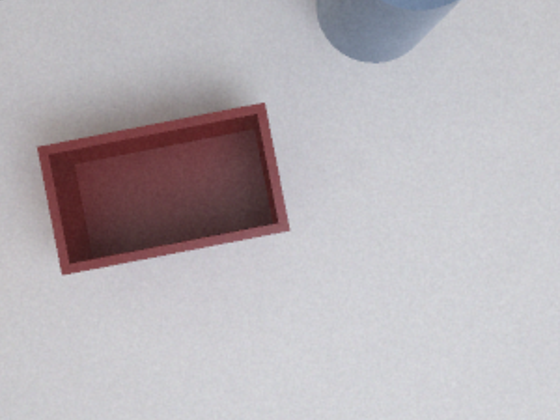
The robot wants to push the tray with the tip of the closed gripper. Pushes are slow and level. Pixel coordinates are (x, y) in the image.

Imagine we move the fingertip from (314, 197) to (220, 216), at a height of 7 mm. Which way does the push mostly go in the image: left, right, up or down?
left

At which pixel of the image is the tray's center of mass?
(170, 192)

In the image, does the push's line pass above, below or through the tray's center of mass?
Below it

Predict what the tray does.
It slides, and turns clockwise by about 15° (seen from above).
